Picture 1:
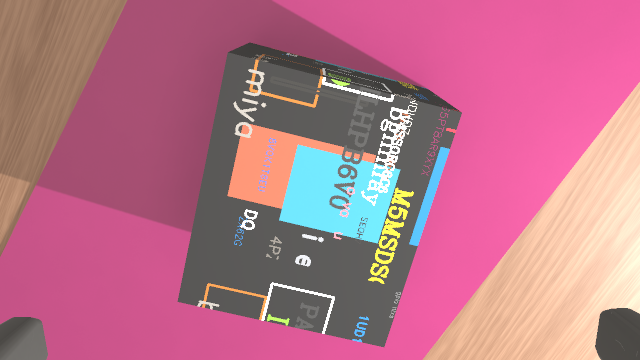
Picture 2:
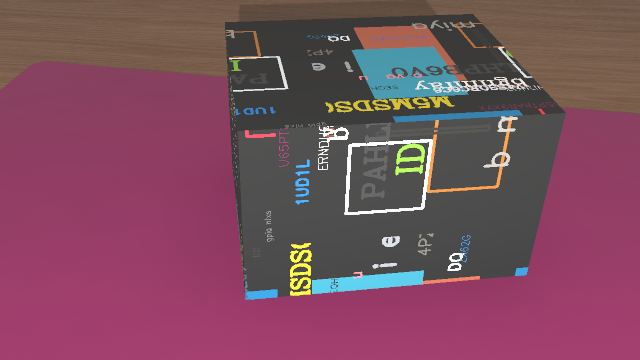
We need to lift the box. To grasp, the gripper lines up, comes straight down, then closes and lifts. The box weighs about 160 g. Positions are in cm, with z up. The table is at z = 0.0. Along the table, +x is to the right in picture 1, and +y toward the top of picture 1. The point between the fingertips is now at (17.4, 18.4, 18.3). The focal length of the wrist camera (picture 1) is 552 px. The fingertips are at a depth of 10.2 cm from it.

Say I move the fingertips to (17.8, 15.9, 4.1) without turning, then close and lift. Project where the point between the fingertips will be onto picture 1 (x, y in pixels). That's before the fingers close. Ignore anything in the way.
(329, 204)

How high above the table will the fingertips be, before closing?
4.1 cm

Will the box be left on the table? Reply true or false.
true
